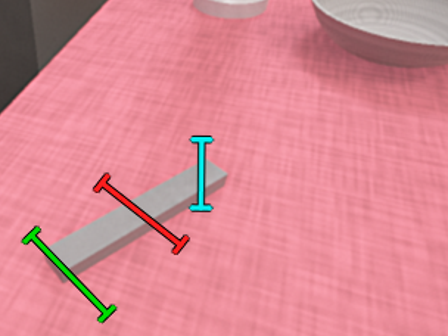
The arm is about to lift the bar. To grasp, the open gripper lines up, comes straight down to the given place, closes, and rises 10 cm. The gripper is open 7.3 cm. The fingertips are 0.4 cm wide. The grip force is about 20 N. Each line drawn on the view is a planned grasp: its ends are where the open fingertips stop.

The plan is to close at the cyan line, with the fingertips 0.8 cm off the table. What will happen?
It slips out as the fingers close.
